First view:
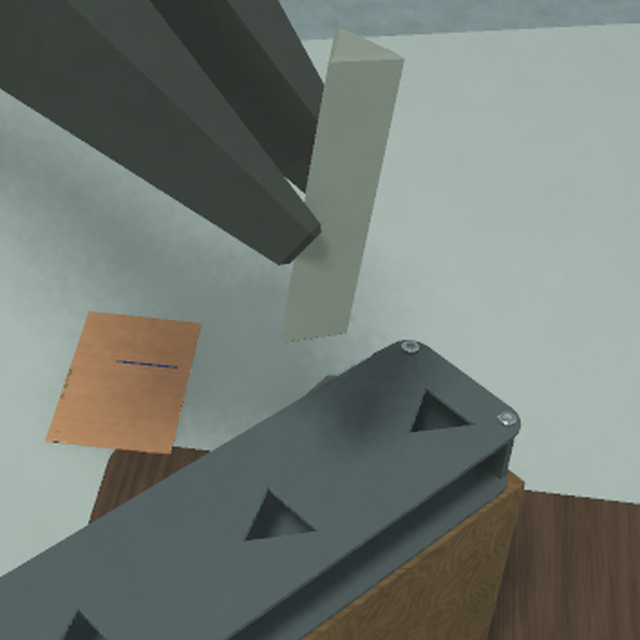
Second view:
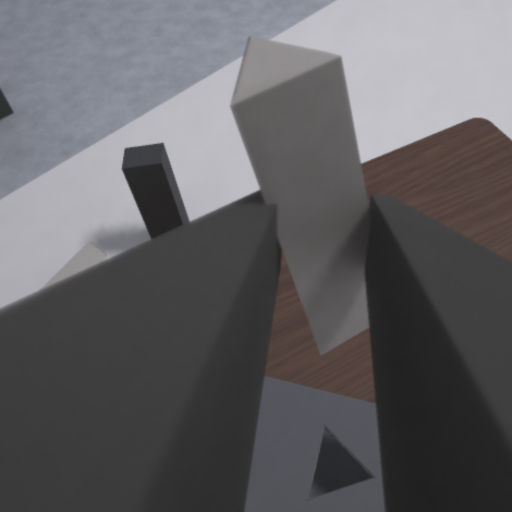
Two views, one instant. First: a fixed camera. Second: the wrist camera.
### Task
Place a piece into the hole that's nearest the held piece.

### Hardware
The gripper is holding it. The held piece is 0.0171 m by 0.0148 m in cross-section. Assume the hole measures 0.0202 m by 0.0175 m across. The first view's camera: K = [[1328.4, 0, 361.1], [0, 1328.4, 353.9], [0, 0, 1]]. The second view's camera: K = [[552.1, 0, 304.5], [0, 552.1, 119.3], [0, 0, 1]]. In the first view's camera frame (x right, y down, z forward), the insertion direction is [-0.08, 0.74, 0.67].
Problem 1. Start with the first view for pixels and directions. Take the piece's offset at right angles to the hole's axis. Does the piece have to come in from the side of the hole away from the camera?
No
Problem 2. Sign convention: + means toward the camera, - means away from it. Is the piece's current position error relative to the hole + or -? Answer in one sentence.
The error is +.
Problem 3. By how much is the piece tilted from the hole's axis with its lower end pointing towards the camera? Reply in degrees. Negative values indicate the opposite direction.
5
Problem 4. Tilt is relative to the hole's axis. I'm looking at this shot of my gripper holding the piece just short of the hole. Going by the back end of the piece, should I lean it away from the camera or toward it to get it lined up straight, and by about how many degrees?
Toward the camera, 5°
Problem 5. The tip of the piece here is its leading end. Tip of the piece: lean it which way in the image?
Right
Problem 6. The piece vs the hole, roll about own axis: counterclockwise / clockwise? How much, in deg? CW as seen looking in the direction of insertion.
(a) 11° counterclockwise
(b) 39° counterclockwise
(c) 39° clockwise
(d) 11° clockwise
a
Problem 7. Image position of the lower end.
(304, 328)
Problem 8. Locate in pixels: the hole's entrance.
(277, 518)
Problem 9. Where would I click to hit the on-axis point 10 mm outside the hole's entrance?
(278, 494)
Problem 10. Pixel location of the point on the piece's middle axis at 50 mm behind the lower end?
(339, 137)
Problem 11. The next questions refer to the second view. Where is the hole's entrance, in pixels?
(335, 466)
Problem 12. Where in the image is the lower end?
(344, 319)
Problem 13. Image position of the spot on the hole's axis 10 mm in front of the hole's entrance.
(334, 455)
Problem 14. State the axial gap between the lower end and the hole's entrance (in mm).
77 mm
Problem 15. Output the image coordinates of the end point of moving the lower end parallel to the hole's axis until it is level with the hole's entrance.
(348, 440)
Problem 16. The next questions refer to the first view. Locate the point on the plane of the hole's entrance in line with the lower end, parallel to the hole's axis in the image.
(289, 540)
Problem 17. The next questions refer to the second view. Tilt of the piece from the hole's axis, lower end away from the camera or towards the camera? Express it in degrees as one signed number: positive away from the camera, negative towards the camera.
-2
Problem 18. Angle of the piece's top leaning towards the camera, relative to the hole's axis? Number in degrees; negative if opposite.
-2
